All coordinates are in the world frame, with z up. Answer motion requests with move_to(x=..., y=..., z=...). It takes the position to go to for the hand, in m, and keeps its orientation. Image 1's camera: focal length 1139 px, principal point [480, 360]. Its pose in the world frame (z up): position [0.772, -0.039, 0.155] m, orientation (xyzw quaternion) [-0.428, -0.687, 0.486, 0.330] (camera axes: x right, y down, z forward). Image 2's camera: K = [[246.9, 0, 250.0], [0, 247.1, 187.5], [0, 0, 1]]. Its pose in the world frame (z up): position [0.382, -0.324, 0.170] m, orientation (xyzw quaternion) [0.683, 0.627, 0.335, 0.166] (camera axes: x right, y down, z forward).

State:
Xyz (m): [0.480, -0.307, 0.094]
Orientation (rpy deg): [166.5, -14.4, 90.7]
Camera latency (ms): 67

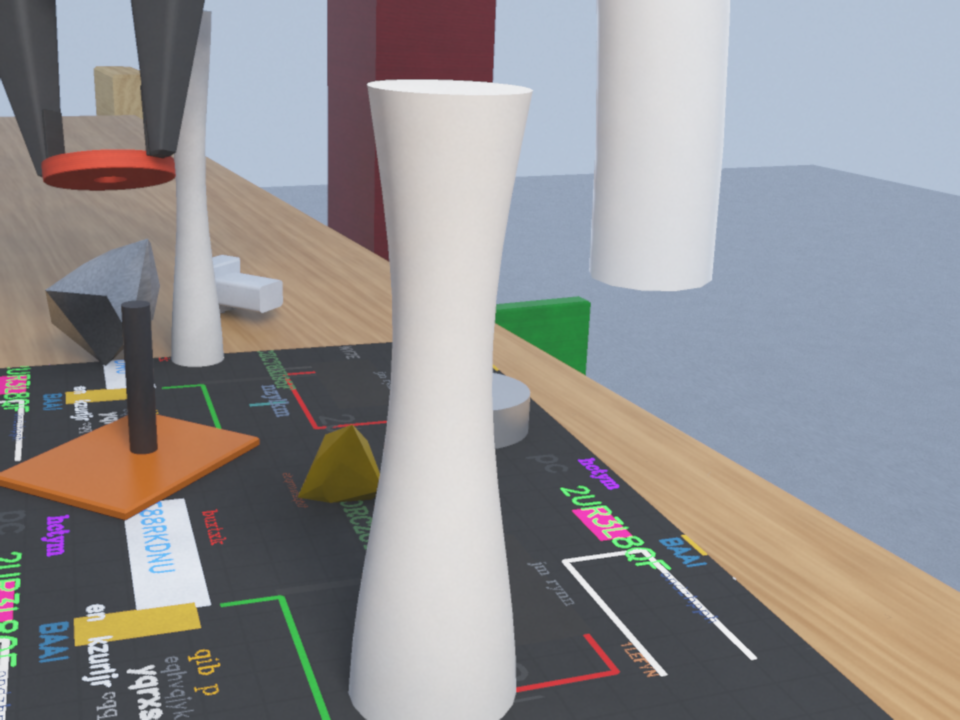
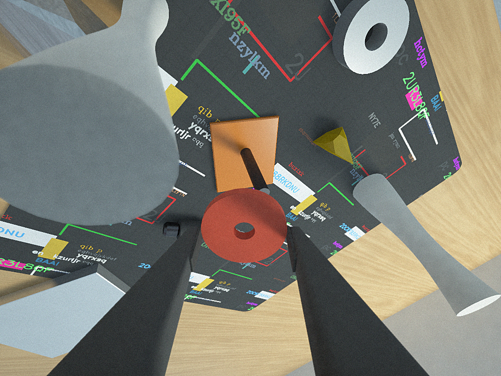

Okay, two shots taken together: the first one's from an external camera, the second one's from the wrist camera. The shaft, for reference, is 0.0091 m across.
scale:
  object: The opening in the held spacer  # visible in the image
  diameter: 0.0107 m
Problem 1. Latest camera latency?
67 ms
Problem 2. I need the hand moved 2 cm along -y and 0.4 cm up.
move_to(x=0.480, y=-0.327, z=0.098)
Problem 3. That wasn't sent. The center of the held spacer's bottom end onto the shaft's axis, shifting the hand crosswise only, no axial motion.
move_to(x=0.496, y=-0.285, z=0.094)
